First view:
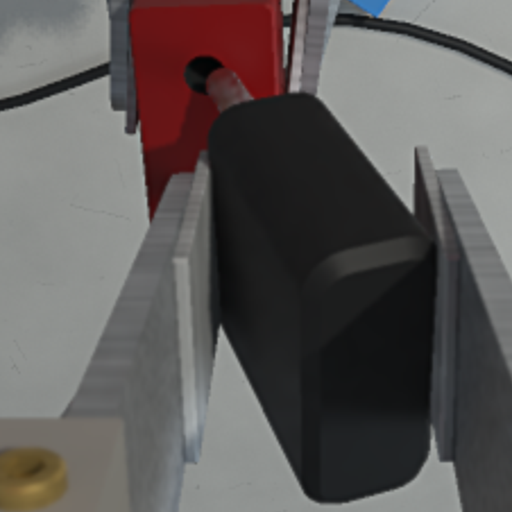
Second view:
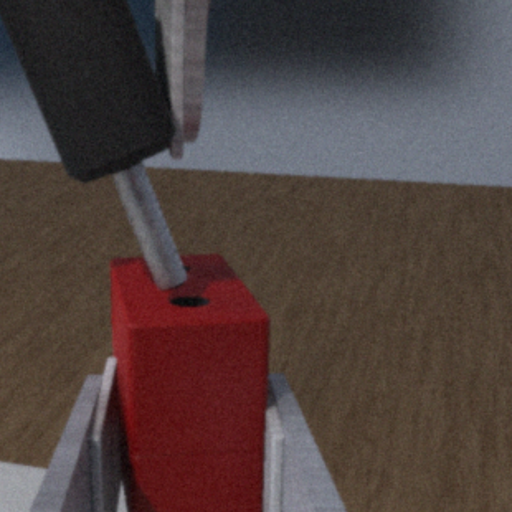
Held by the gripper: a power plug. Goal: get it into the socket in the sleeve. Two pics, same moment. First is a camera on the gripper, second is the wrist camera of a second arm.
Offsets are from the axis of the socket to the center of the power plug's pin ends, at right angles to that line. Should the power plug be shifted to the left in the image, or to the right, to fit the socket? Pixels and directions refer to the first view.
It should be shifted to the left.
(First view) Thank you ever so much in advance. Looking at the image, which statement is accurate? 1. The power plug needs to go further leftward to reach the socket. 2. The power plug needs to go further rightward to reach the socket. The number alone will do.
1
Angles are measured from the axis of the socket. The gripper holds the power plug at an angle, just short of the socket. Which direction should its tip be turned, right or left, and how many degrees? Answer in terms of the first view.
Right, 21 degrees
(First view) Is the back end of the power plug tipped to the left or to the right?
right
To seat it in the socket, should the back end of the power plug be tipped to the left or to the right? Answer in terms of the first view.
left
